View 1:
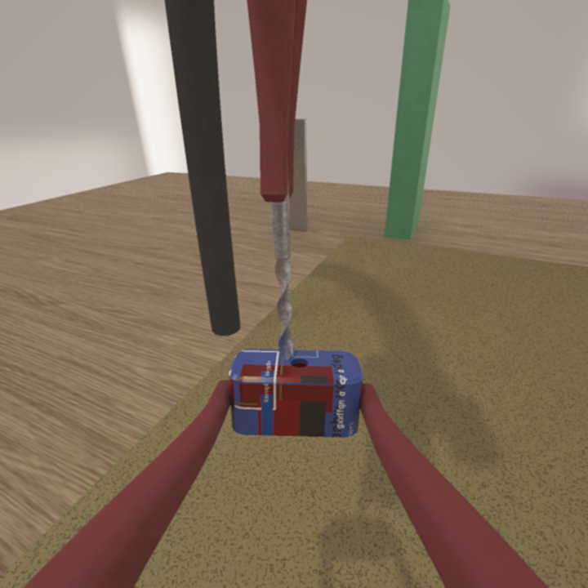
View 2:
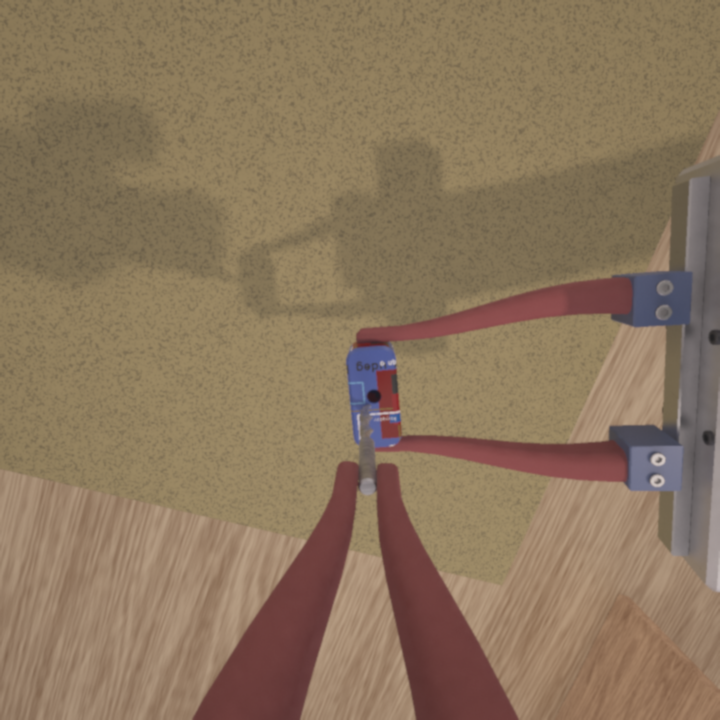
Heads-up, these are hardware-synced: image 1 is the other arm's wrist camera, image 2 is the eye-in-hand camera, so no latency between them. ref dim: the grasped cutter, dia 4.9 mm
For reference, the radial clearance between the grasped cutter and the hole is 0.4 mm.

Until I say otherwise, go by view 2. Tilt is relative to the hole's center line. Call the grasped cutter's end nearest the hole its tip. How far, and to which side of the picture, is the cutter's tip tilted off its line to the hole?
1.7° to the left

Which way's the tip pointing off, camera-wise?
Toward the camera.

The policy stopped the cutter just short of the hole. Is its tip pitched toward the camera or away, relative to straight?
Its tip is pitched toward the camera.

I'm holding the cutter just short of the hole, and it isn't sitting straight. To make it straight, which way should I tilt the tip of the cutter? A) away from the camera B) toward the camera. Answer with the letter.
A

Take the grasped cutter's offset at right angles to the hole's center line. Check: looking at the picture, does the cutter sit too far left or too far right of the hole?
Too far left

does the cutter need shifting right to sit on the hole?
yes

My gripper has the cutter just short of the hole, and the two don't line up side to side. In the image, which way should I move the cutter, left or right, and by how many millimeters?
Right, 3 mm

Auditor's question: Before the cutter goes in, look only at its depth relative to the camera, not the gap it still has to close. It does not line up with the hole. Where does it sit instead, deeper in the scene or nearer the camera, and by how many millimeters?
Deeper in the scene, 5 mm

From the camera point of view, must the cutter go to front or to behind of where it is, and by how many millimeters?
To front, 5 mm

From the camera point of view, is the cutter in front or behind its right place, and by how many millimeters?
Behind, 5 mm
